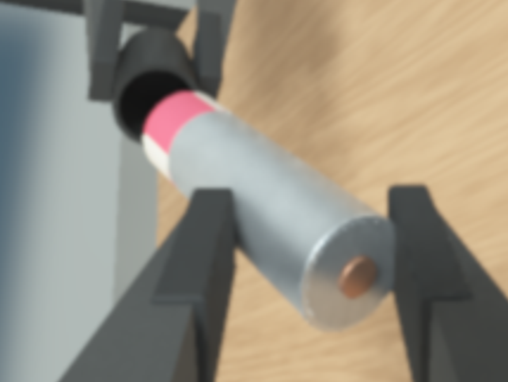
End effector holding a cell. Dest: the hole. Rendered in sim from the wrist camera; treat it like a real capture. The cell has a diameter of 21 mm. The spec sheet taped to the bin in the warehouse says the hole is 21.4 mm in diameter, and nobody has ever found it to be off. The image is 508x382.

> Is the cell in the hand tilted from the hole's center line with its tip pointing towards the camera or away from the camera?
Towards
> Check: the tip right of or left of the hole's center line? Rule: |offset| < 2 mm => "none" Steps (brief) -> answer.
Tip at [184, 132], hole at [157, 106]
Gap along the axis ≈ 25.4 mm
Pushed straight in, it lands at [179, 100]
Its miss has a component of 22.2 px right
Scale that way ≈ 3.62 px/mm
Offset = 22.2 / 3.62 = 6.1 mm
Final answer: Right
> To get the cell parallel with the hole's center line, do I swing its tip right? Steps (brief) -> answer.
Tip at [184, 132]
50 mm back along its center line: [290, 221]
If it were straight, that would be at [201, 232]
The difference has a component of 92.1 px right
At about 5.52 px/mm, that's 92.1 / 5.52 = 16.7 mm
Its back end leans asin(16.7 / 50) = 20° that way, so its tip points left
Final answer: Yes
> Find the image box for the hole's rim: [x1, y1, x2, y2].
[118, 69, 195, 141]
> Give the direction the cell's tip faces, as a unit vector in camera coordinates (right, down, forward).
[-0.54, -0.24, 0.81]
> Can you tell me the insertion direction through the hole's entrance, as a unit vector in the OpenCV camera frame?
[-0.23, -0.25, 0.94]
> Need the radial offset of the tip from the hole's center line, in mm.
6.2
